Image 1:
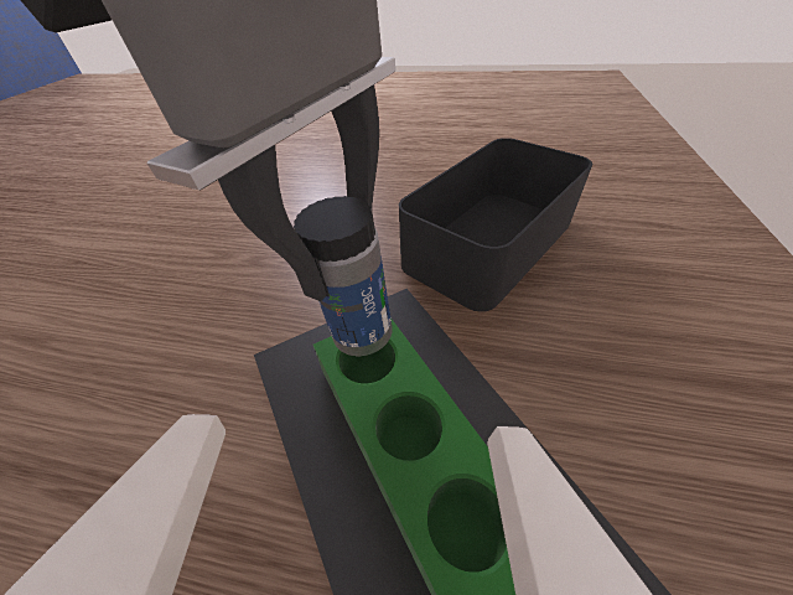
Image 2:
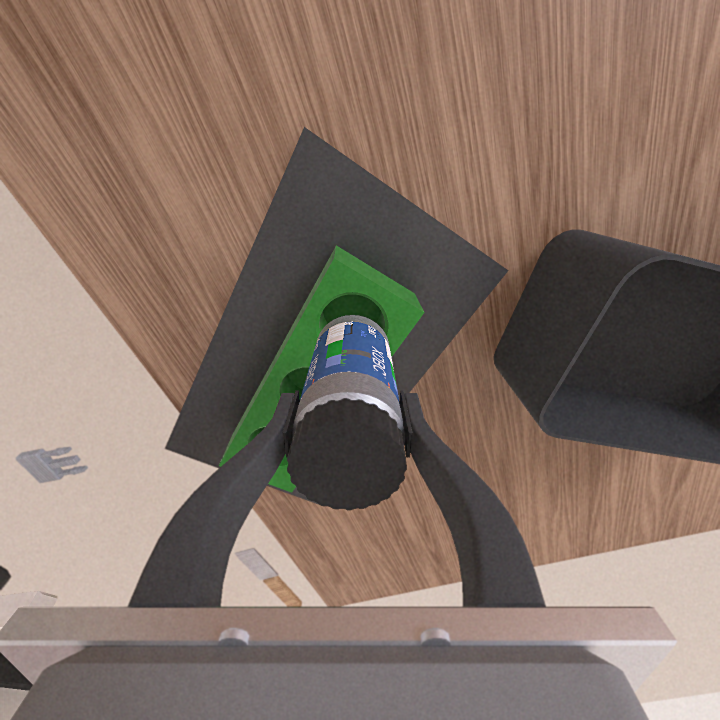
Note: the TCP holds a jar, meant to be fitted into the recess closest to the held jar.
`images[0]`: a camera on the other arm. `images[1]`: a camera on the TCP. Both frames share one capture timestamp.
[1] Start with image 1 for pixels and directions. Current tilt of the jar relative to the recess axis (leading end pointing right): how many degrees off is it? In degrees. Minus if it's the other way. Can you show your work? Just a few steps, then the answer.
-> Leading end at [362, 332]
50 mm back along its center line: [348, 278]
If it were straight, that would be at [353, 278]
The difference has a component of 4.3 px left
At about 1.76 px/mm, that's 4.3 / 1.76 = 2.4 mm
Its rear end leans asin(2.4 / 50) = 3° that way, so its leading end points right
Answer: 3

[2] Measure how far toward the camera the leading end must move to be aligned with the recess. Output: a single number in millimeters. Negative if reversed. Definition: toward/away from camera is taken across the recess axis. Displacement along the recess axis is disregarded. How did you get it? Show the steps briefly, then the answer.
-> Image 1: leading end at [362, 332], recess at [366, 356]
Image 2: leading end at [352, 348], recess at [352, 327]
Let g be the gap along the axis, d the offset away from image 1's camera, and s the offset to the right in image 1
s ≈ 0.2 mm
In image 1 it looks 16.3 mm out along the axis: 0.57 g + 0.82 d = 16.3
In image 2 it looks 11.5 mm out along the axis: 0.4 g - 0.6 d + 0.69 s = 11.5
Solving: g = 28.5 mm, d = 0.1 mm
Answer: 0.1
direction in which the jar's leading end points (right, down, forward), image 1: [0.10, 0.68, 0.72]
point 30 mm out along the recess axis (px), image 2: [352, 349]
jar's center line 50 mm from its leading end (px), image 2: [350, 397]
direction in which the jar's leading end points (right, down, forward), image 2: [0.00, -0.46, 0.89]
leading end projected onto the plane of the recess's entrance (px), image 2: [352, 327]
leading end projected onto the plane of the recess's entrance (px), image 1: [367, 356]
